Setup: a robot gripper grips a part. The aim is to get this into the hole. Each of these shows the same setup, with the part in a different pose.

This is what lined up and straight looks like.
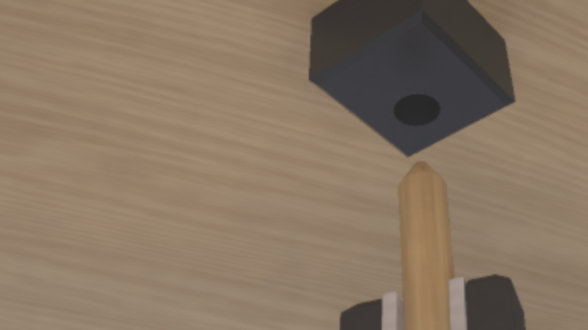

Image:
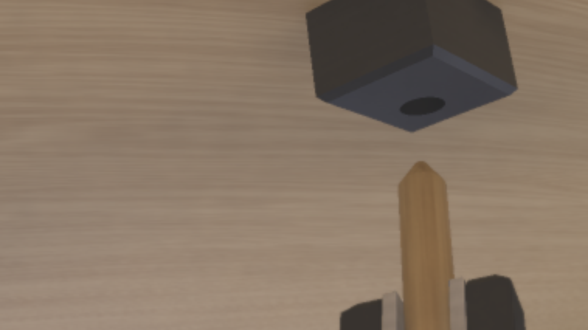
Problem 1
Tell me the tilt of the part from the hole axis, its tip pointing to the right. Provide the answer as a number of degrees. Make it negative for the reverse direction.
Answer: 4

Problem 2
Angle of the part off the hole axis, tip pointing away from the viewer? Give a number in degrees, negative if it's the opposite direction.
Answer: 22
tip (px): (420, 165)
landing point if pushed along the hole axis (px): (409, 95)
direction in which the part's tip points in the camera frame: [-0.04, -0.87, 0.49]
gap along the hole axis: 0.012 m

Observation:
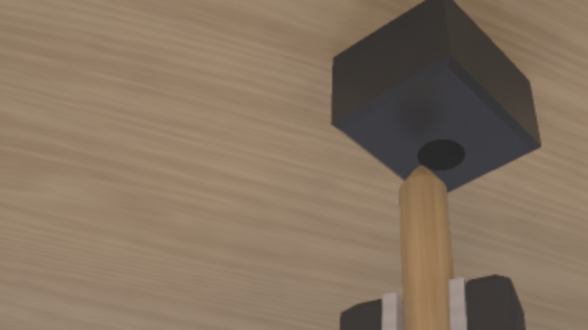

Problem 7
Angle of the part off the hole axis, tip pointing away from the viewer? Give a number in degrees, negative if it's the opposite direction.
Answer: 2
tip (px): (421, 170)
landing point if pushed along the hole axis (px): (420, 152)
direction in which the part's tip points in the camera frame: [-0.04, -0.85, 0.53]
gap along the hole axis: 0.004 m

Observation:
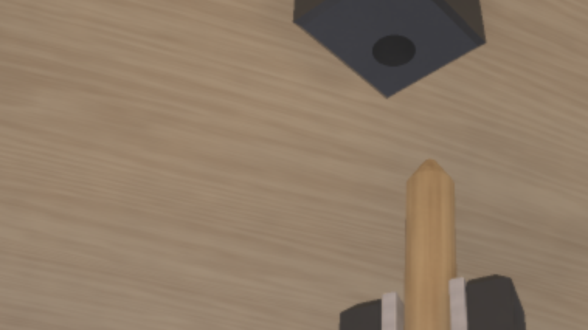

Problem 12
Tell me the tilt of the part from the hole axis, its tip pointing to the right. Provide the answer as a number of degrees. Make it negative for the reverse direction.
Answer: 3

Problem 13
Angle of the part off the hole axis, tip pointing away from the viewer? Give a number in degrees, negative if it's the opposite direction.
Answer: -1
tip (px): (430, 163)
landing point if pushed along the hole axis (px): (420, 45)
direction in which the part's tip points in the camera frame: [0.01, -0.88, 0.47]
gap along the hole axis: 0.028 m

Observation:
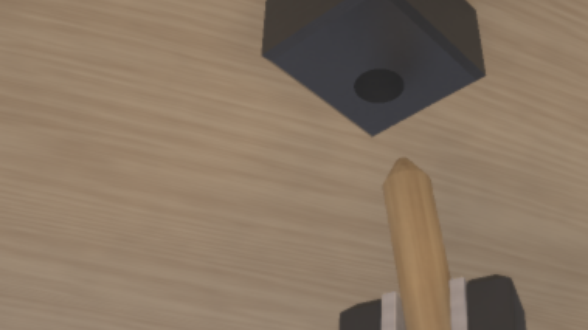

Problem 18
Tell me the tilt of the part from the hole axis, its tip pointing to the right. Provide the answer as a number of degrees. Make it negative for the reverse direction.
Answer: -6

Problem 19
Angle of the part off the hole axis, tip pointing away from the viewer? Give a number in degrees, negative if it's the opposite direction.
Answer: -2
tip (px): (402, 161)
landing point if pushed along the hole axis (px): (399, 121)
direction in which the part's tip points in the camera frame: [-0.15, -0.89, 0.43]
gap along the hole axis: 0.008 m

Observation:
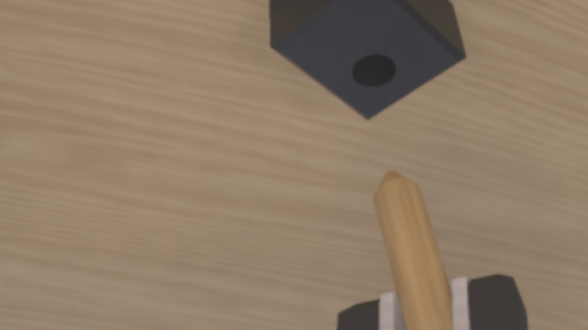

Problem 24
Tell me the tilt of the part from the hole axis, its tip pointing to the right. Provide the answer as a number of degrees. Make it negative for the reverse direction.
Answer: -5

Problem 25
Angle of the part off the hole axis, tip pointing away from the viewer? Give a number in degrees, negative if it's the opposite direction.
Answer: 2
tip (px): (391, 175)
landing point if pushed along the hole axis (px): (376, 75)
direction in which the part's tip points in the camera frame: [-0.21, -0.82, 0.53]
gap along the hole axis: 0.024 m

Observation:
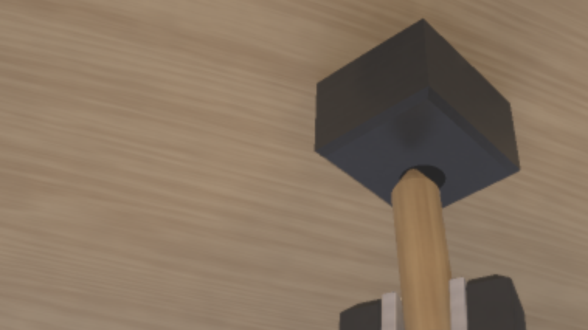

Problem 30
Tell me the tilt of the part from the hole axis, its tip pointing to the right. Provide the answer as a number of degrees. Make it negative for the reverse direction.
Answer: -3

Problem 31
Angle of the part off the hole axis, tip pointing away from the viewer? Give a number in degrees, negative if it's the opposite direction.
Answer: 4
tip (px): (412, 173)
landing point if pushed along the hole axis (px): (411, 159)
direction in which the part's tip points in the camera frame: [-0.08, -0.83, 0.55]
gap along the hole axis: 0.003 m

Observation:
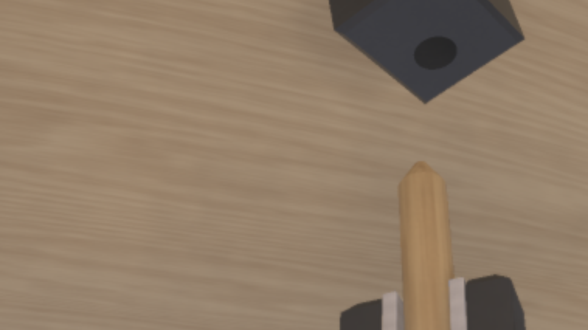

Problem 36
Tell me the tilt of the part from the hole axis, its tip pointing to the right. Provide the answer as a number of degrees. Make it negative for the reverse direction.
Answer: 7

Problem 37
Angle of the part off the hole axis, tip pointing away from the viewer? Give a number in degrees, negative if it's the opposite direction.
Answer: -1
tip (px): (420, 165)
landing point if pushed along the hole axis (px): (396, 62)
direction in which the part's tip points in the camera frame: [-0.04, -0.87, 0.49]
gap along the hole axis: 0.025 m
